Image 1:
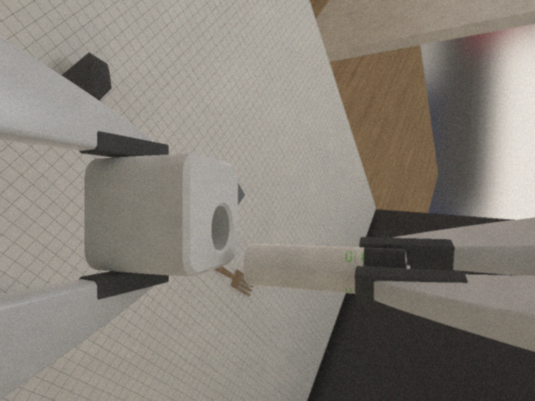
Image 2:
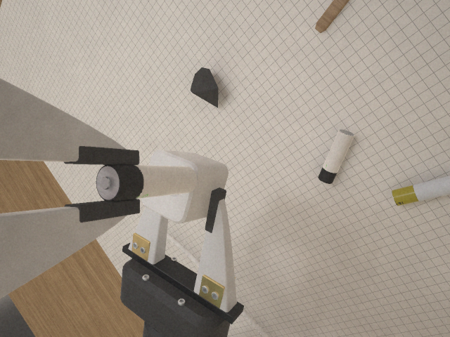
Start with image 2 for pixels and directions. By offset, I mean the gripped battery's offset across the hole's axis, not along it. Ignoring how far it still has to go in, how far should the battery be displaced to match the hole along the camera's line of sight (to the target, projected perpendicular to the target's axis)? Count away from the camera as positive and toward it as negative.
+14 mm

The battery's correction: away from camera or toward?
Away from the camera.

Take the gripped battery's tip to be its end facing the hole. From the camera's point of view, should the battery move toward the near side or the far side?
Toward the far side.
